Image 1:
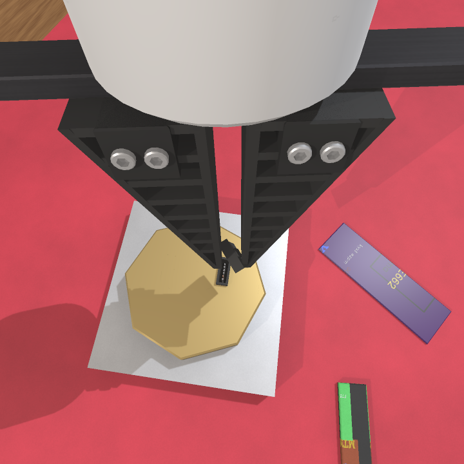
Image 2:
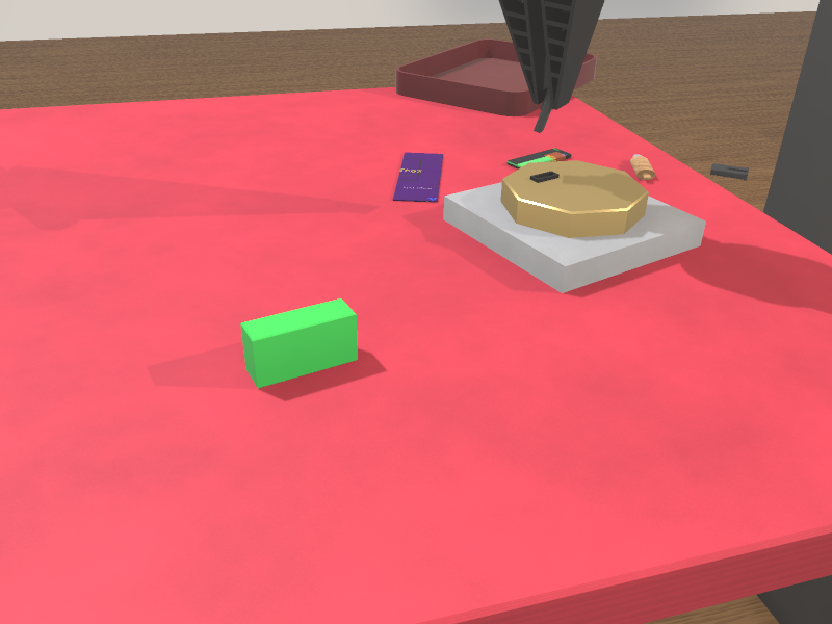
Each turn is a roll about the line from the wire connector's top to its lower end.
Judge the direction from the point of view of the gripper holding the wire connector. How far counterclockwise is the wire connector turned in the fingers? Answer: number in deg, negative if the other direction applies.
29
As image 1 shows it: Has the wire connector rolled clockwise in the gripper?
no
